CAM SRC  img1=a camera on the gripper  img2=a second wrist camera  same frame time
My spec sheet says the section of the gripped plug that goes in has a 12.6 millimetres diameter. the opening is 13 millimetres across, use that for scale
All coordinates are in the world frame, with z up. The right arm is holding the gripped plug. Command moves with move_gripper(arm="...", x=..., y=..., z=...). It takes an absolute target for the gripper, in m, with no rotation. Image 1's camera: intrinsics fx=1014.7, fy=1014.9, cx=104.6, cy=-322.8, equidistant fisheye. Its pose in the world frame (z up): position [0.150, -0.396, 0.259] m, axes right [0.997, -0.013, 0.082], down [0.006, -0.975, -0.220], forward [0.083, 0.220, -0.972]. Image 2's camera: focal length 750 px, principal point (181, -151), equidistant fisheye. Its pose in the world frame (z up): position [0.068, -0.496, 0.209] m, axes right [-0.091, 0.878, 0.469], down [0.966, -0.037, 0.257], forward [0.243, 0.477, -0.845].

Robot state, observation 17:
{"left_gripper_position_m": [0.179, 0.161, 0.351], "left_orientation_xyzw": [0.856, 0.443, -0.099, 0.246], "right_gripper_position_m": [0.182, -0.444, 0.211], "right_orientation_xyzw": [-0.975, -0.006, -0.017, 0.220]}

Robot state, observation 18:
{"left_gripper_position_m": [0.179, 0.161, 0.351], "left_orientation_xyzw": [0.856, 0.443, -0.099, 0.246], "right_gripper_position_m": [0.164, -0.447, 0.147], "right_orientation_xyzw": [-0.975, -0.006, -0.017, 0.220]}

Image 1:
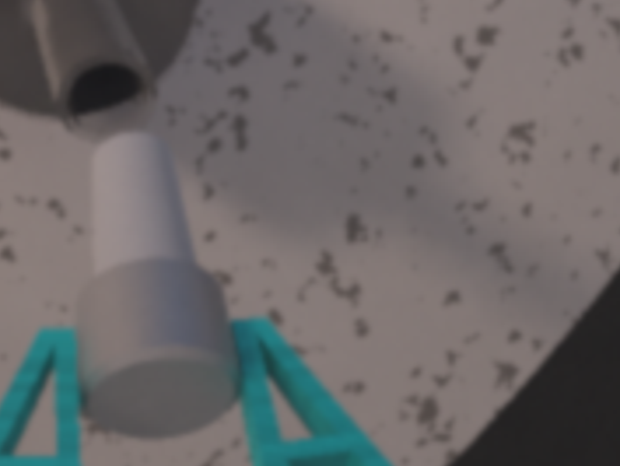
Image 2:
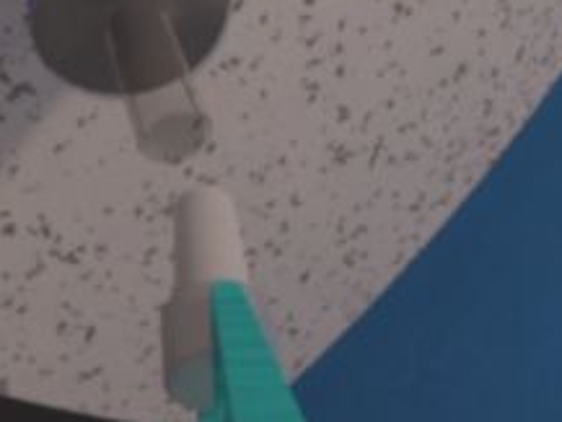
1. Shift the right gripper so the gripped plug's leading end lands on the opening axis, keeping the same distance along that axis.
move_gripper(arm="right", x=0.164, y=-0.447, z=0.147)

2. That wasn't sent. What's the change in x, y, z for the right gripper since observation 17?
[-0.018, -0.003, -0.064]

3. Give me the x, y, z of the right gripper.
[0.164, -0.447, 0.147]
